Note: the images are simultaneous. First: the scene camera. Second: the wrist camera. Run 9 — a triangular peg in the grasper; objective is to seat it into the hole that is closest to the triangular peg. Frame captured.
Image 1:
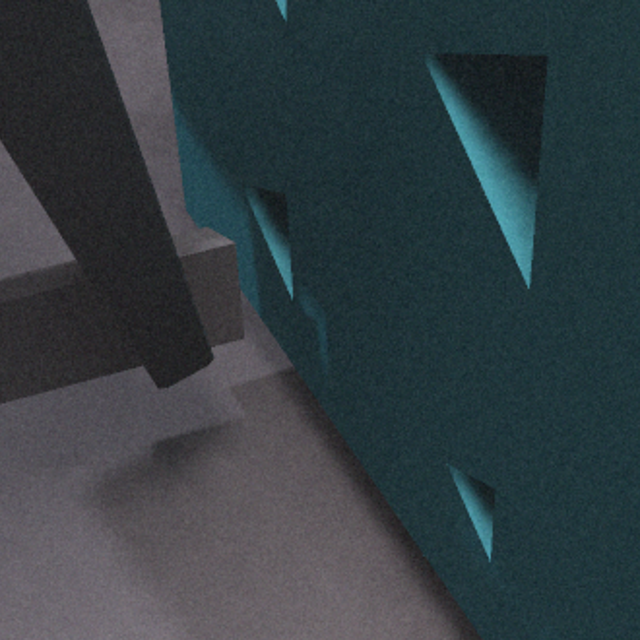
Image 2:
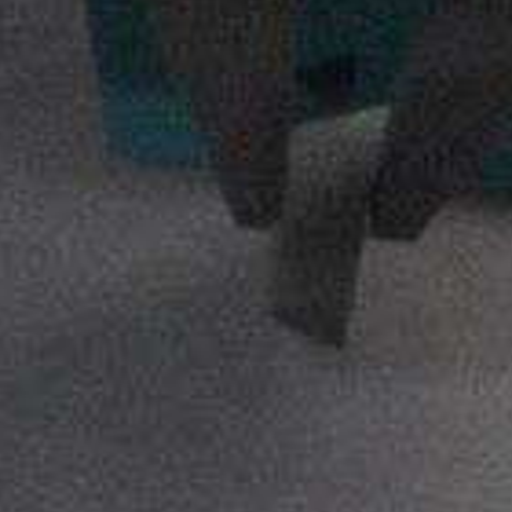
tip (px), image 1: (228, 269)
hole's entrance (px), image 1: (273, 226)
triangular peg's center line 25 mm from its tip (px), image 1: (15, 324)
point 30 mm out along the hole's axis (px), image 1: (31, 306)
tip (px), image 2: (352, 135)
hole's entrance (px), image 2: (319, 87)
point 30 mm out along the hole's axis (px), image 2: (304, 274)
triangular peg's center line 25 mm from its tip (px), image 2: (321, 293)
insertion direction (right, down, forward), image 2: [0.09, -0.93, 0.34]
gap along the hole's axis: 7.9 mm
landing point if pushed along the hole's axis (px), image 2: (355, 88)
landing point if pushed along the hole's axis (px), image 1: (290, 249)
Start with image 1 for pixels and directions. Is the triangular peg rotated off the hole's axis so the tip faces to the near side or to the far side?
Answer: near side
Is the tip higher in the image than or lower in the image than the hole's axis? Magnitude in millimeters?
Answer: lower, 3.0 mm
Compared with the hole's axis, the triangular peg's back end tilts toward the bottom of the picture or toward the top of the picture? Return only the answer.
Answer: up
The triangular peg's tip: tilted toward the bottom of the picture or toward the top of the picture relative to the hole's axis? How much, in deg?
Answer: down, 4°
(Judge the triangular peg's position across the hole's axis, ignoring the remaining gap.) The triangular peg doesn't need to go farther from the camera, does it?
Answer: Yes, it does.
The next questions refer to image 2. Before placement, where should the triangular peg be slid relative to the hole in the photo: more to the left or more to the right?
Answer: It should be slid more to the left.
